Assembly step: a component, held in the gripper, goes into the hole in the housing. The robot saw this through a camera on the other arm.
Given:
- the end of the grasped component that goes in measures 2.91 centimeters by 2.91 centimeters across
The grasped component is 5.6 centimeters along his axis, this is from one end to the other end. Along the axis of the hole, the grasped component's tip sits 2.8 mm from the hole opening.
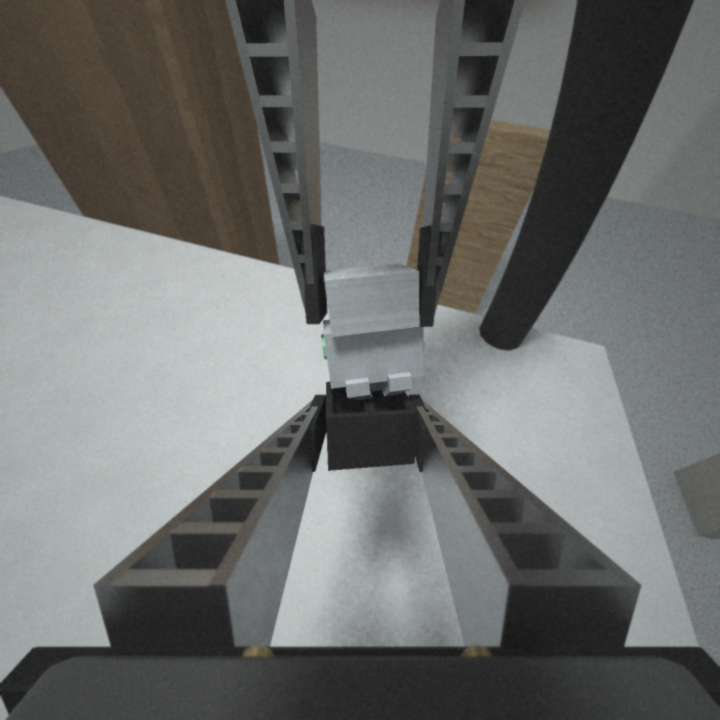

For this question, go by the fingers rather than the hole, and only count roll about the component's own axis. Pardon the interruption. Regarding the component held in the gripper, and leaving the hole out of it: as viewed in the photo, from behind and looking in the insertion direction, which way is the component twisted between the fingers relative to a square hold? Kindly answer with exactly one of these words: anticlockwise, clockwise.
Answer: anticlockwise
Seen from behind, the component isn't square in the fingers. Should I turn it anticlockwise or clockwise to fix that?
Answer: clockwise
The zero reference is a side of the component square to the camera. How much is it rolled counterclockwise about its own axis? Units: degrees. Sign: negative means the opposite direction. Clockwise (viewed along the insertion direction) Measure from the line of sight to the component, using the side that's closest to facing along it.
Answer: 8
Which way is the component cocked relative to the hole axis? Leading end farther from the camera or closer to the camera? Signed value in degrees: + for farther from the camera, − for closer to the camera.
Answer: 6
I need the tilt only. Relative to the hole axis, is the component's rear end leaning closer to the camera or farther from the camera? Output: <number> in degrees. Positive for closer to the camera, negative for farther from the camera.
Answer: 6
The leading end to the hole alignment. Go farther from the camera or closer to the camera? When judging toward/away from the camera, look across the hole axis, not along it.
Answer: closer
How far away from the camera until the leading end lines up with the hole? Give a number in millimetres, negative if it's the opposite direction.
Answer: -2.1
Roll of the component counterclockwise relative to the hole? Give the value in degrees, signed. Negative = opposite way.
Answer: 1
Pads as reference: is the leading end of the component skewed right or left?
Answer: right
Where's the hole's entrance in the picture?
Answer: [366, 394]
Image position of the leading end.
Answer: [375, 388]
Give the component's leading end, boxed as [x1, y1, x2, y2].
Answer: [355, 377, 397, 400]
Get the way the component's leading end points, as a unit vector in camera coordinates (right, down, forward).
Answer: [0.07, 0.91, 0.40]
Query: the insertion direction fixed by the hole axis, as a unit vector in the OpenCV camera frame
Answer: [-0.01, 0.95, 0.30]
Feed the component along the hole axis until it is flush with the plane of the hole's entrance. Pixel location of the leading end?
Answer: [375, 393]
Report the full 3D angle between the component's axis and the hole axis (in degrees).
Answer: 8
